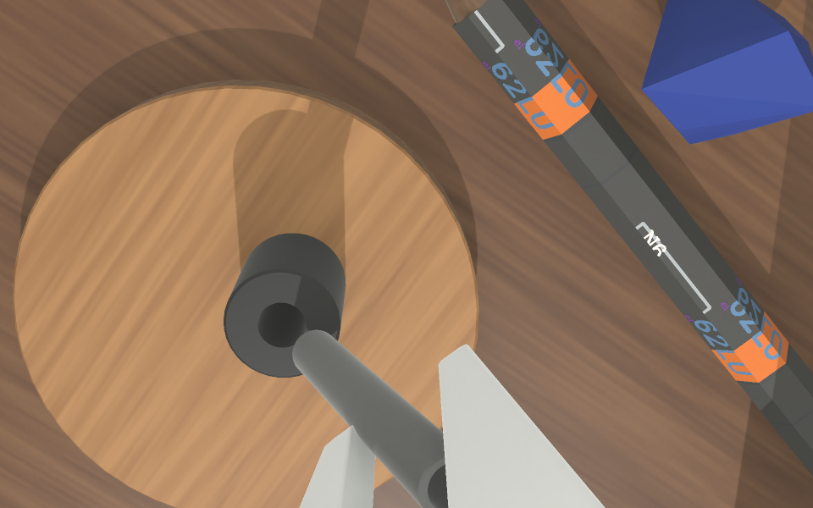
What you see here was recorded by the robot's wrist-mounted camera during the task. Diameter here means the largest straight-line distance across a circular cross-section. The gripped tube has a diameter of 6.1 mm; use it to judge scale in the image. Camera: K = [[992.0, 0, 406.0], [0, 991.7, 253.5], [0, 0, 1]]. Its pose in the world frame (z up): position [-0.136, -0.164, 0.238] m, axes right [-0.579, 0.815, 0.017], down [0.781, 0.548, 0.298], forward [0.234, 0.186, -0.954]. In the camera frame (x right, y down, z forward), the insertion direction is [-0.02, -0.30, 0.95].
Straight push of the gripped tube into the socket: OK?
Not yet. Tilt the gripped tube's rear end 15.6° left and 12.6° farther from the camera, pivoting on its tip. Move the gripped tube 5.1 mm left and 1.3 mm closer to the camera. Then push it straight in.
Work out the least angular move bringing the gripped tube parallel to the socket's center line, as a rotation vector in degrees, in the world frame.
[10, 17, 0]
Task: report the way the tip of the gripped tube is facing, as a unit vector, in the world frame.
[0.29, -0.17, -0.94]
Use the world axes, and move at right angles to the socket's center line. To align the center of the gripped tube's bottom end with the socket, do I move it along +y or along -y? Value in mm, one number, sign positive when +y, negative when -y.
-5.2
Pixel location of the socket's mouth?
[281, 325]
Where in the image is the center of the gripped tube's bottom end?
[315, 352]
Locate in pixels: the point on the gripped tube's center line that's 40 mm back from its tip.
[418, 454]
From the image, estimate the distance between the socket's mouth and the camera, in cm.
13.4 cm
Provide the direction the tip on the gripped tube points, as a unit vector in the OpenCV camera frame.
[-0.33, -0.15, 0.93]
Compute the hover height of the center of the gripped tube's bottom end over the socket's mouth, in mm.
3.5 mm
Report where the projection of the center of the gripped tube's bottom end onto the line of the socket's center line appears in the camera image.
[279, 335]
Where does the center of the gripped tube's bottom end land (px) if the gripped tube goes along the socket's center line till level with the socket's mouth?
[317, 342]
